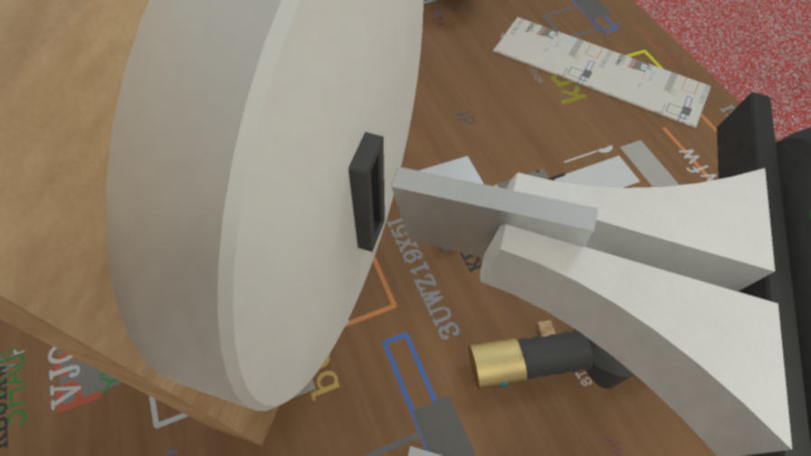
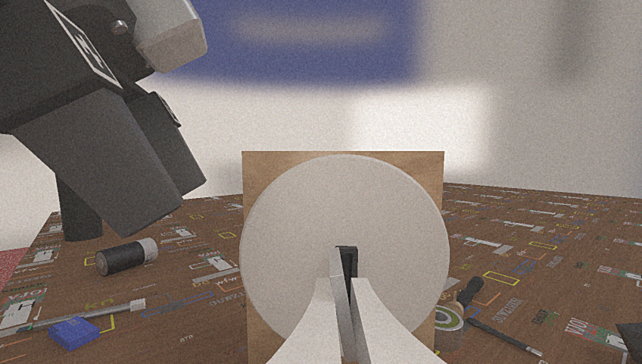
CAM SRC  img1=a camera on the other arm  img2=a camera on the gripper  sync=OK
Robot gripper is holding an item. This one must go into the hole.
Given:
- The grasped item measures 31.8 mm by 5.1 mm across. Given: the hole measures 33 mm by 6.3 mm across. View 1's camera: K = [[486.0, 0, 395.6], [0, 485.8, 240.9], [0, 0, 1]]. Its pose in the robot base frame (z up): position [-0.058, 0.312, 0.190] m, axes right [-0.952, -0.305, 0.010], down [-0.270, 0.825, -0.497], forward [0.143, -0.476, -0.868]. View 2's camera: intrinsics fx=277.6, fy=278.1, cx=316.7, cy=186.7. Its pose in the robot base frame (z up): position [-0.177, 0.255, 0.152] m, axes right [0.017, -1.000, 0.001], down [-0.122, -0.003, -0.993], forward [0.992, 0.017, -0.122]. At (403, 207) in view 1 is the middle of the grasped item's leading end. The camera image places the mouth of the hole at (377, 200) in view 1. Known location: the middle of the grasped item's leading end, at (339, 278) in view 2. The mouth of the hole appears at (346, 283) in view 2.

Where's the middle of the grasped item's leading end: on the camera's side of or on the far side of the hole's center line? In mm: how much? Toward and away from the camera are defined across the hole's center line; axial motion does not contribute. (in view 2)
7.6 mm to the camera's side
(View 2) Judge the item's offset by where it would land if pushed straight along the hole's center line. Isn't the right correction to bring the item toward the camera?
No
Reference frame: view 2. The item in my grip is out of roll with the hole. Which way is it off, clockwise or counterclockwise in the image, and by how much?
Counterclockwise, by 10.5°.
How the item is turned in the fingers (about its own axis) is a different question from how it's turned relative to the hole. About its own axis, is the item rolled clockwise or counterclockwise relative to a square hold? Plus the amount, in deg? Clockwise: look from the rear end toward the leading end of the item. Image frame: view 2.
10.3° counterclockwise
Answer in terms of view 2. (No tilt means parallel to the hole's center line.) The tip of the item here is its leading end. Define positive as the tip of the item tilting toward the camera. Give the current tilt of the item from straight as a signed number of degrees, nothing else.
-6.2
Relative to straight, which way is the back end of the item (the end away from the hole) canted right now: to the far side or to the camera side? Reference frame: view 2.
Camera side
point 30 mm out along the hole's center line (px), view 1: (485, 229)
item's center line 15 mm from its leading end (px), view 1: (461, 220)
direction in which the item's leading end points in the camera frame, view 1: [-0.94, -0.23, 0.24]
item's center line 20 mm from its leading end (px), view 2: (341, 293)
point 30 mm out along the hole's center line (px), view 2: (352, 314)
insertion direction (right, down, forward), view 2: [0.02, -0.12, 0.99]
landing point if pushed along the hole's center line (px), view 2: (338, 270)
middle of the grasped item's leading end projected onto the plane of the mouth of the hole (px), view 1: (371, 198)
